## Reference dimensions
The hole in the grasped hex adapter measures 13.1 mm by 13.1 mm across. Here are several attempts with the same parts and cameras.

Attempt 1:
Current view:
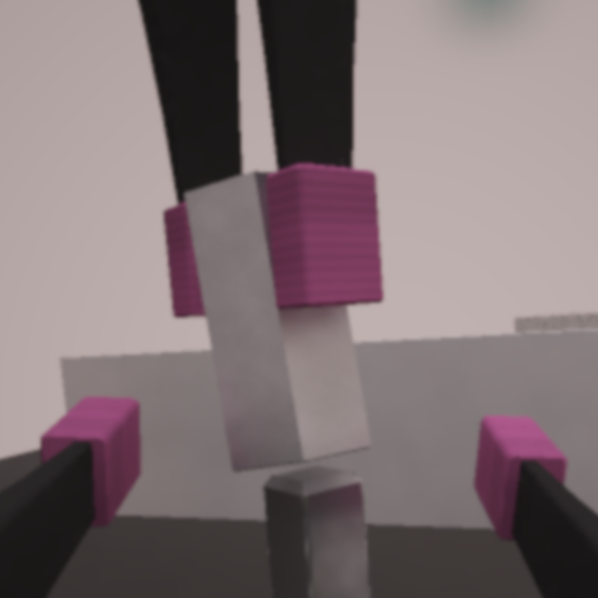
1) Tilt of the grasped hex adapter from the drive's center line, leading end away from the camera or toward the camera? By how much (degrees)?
7° toward

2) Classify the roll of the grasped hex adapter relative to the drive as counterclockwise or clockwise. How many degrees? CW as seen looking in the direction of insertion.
27° counterclockwise

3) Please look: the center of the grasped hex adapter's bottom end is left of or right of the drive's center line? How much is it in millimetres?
1.4 mm left
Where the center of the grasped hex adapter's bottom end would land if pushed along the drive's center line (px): [303, 472]
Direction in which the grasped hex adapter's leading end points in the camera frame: [0.17, 0.99, 0.01]

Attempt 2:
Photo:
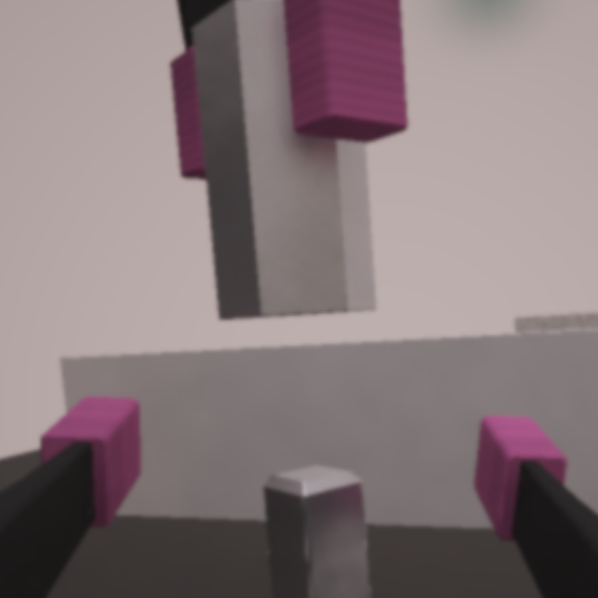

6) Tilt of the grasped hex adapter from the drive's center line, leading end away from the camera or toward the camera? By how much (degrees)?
0°

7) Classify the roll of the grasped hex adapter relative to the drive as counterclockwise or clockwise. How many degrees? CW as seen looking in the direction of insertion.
0°

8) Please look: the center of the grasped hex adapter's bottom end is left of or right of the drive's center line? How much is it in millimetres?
0.0 mm
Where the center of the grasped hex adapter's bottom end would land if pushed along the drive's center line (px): [311, 473]
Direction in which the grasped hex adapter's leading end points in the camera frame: [0.07, 0.99, 0.12]

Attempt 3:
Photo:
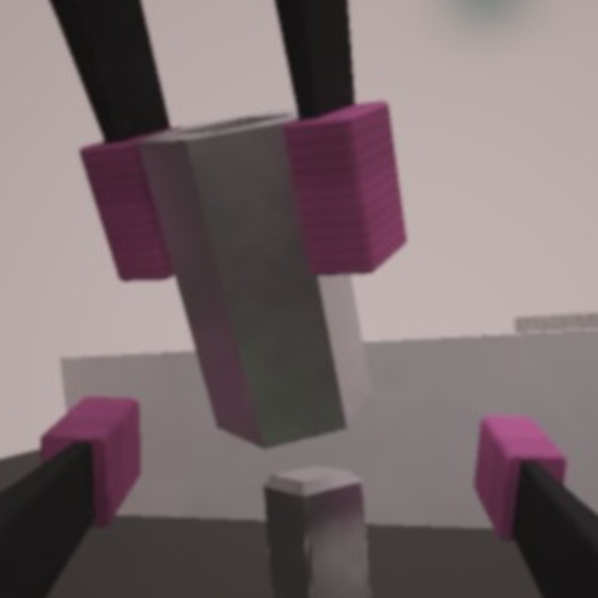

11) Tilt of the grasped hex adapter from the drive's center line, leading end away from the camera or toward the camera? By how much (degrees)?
19° away

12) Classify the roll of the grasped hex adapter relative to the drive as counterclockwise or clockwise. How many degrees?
1° counterclockwise

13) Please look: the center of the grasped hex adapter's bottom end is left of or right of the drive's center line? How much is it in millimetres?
1.8 mm left
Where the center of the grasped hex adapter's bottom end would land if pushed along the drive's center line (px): [300, 475]
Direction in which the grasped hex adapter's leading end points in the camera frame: [0.15, 0.89, 0.44]

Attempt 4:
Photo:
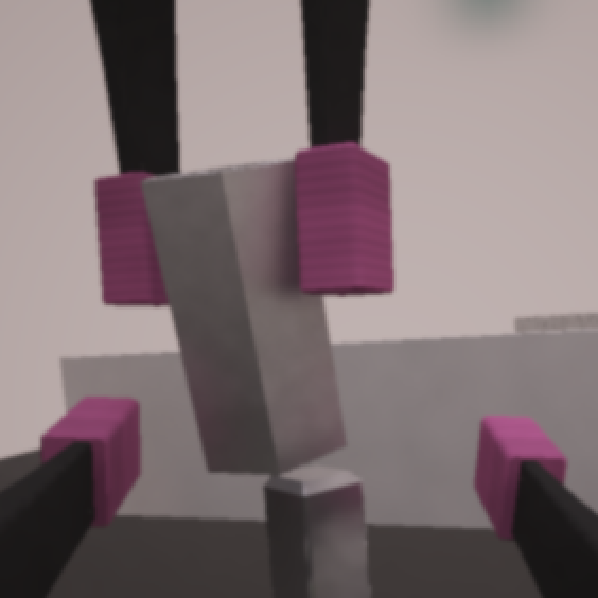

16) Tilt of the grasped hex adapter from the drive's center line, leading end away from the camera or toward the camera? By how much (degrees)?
13° away

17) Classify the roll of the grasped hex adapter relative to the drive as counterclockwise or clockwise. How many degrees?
28° counterclockwise

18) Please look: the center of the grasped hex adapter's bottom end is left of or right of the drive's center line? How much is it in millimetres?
5.6 mm left
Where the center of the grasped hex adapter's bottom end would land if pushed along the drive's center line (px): [278, 474]
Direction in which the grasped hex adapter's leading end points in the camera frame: [0.13, 0.93, 0.34]

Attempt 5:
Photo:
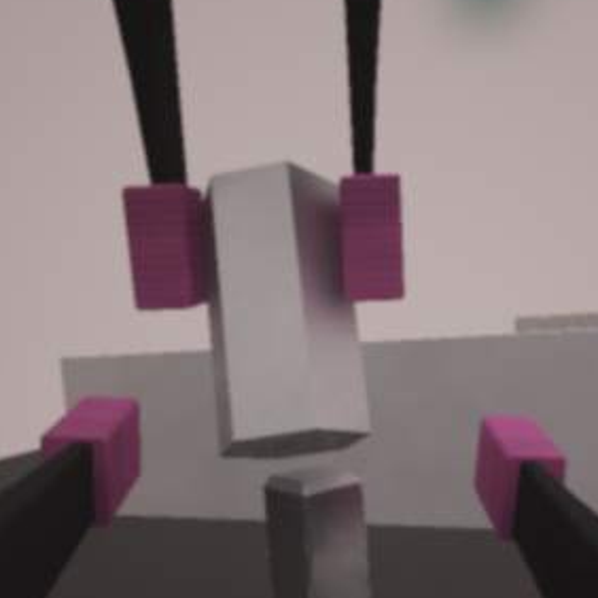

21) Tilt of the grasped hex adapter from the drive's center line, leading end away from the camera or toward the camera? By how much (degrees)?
19° toward

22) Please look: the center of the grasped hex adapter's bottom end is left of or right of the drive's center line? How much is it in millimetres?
2.5 mm left
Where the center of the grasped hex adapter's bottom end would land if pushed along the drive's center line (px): [297, 476]
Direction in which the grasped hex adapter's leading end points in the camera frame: [0.13, 0.97, -0.21]

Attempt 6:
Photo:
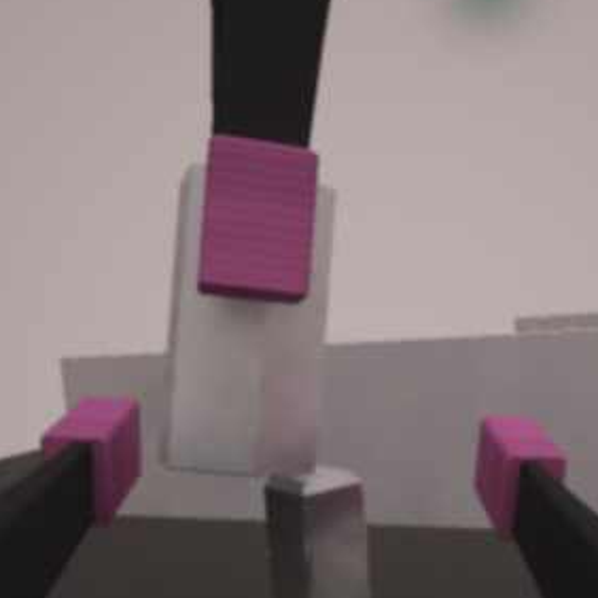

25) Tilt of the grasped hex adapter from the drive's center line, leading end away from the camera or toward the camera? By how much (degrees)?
6° toward

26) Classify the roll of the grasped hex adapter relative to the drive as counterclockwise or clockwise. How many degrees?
18° clockwise

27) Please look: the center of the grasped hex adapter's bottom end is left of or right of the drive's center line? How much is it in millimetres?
12.5 mm left
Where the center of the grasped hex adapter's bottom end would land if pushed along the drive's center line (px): [236, 486]
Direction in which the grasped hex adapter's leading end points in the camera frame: [-0.08, 1.00, -0.01]

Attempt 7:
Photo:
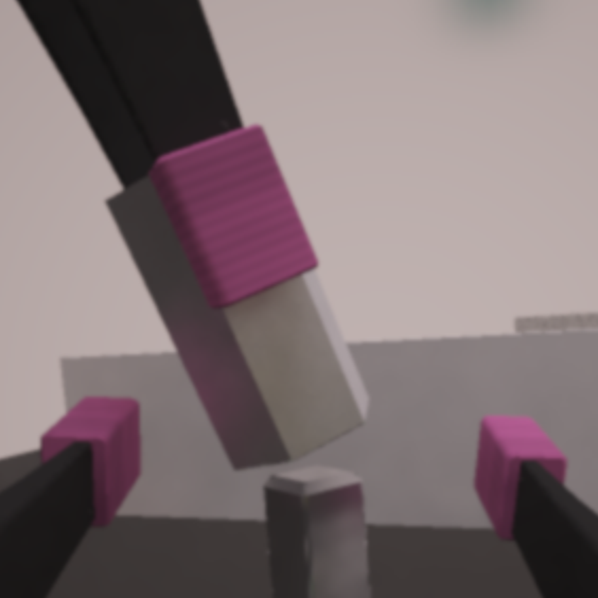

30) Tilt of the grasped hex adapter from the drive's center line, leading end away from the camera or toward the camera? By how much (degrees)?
7° away

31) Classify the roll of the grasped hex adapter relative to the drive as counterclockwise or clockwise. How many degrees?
15° counterclockwise

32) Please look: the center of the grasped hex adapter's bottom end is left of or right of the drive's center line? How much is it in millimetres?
0.7 mm left
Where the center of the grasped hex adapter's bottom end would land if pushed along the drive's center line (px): [307, 475]
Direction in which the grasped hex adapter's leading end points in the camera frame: [0.37, 0.89, 0.25]

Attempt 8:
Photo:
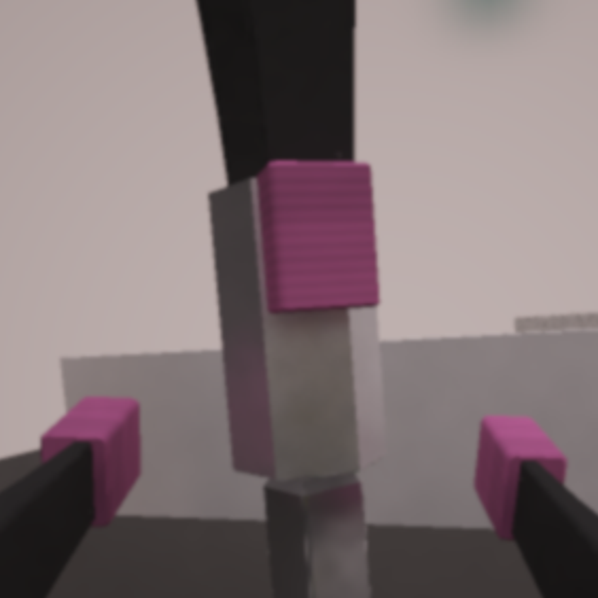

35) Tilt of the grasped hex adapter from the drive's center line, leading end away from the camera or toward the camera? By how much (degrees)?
0°

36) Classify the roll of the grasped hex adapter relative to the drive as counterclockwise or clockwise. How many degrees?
0°

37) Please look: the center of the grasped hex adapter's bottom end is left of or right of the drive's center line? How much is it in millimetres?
0.1 mm right
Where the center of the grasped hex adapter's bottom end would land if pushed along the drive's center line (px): [312, 473]
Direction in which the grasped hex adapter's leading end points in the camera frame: [0.07, 0.99, 0.12]
